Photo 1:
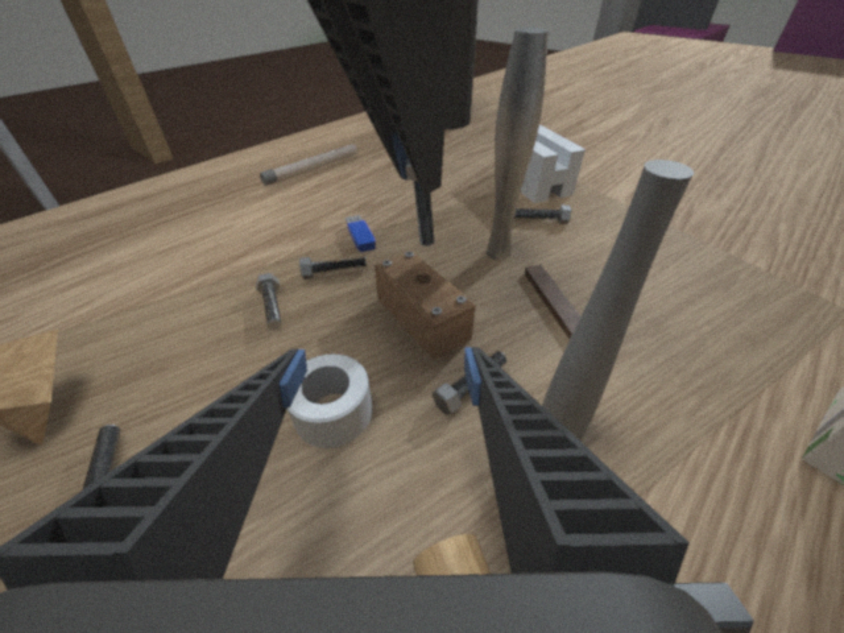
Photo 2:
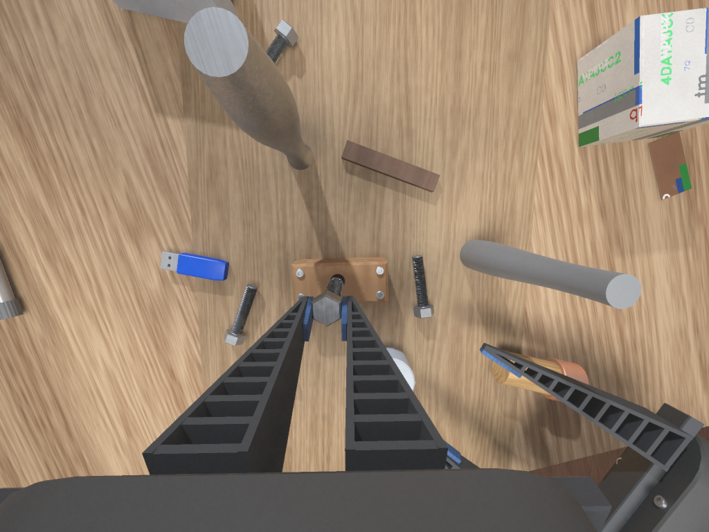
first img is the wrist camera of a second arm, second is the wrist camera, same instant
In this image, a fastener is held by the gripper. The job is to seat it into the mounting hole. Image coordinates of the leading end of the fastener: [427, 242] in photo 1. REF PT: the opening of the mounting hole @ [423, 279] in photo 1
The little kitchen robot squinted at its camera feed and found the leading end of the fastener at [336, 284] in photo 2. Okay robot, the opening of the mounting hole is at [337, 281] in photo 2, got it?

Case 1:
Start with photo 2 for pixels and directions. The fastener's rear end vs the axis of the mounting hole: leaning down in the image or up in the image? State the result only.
down

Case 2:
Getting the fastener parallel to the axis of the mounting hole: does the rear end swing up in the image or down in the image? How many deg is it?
4° up

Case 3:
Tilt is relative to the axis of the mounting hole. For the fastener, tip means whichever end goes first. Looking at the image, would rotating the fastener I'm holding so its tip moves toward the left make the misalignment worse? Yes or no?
No

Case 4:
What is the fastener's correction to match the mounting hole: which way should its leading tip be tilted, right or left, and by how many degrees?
Left, 3 degrees

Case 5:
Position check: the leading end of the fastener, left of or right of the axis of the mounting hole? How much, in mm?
0.1 mm right

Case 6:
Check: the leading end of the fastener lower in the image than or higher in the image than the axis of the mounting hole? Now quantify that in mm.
2.6 mm higher

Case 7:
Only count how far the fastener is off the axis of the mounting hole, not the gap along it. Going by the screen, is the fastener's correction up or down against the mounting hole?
The correction is down on the screen.
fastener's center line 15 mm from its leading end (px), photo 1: [424, 216]
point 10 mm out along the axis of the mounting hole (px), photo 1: [423, 264]
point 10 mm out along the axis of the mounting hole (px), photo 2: [337, 284]
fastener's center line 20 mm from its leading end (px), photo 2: [332, 294]
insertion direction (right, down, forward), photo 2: [-0.02, -0.14, 0.99]
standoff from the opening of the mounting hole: 22.7 mm
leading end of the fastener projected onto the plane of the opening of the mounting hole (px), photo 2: [337, 277]
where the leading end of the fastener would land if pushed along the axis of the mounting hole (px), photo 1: [427, 277]

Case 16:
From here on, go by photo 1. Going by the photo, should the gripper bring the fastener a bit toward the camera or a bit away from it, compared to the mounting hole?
A bit toward the camera, 1.3 mm.

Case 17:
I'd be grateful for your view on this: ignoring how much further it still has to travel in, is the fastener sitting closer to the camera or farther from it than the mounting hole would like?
farther

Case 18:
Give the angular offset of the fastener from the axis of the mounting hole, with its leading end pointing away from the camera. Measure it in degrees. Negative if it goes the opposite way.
-1
